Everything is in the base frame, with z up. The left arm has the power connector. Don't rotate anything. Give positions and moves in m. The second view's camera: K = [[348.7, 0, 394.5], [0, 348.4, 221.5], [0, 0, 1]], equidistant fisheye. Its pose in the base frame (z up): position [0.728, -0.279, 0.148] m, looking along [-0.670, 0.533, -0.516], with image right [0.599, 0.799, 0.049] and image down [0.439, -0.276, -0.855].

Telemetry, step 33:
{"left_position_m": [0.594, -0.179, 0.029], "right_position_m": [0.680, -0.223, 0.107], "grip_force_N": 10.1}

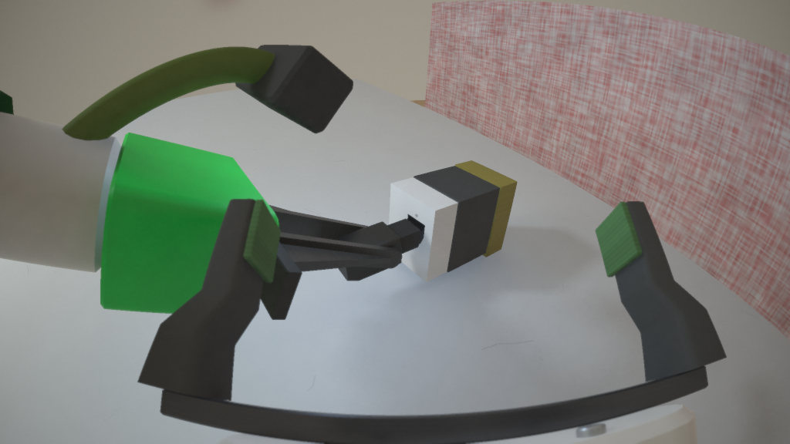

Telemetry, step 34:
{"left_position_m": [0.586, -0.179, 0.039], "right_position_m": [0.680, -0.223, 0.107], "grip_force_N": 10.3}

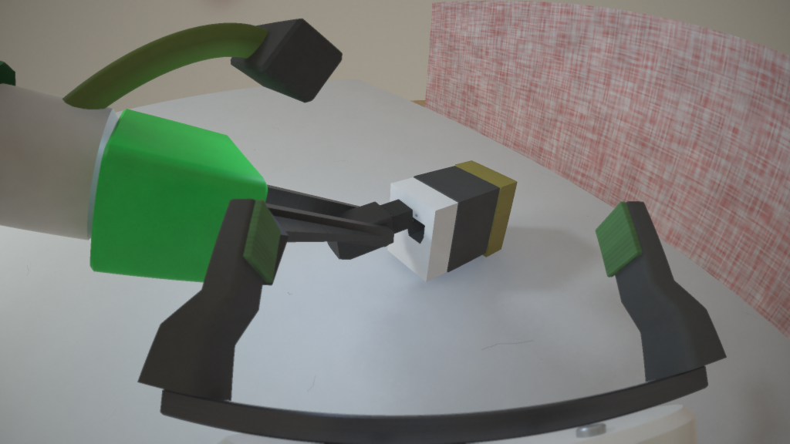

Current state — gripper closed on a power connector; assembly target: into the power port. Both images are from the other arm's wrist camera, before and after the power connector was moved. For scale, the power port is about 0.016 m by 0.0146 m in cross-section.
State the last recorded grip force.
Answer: 10.3 N

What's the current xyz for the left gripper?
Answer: [0.586, -0.179, 0.039]

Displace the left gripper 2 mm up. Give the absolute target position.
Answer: [0.586, -0.179, 0.041]

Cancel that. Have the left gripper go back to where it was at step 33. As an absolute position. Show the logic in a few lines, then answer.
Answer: Now at [0.586, -0.179, 0.039]
Move by [0.008, 0.000, -0.010]
x: 0.586 + 0.008 = 0.594
y: -0.179 + 0.000 = -0.179
z: 0.039 - 0.010 = 0.029
Final answer: [0.594, -0.179, 0.029]
